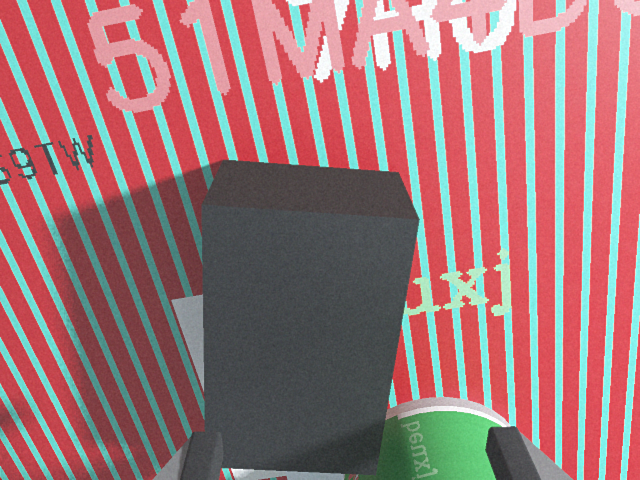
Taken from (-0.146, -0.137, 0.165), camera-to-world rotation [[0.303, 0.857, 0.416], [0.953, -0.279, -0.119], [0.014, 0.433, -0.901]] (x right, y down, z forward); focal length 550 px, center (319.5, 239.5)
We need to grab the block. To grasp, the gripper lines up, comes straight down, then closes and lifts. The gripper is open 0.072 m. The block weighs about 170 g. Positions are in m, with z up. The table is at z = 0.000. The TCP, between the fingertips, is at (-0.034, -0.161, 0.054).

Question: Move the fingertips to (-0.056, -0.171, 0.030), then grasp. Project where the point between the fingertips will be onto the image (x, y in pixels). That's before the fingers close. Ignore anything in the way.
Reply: (295, 333)

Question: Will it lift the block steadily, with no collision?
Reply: Yes
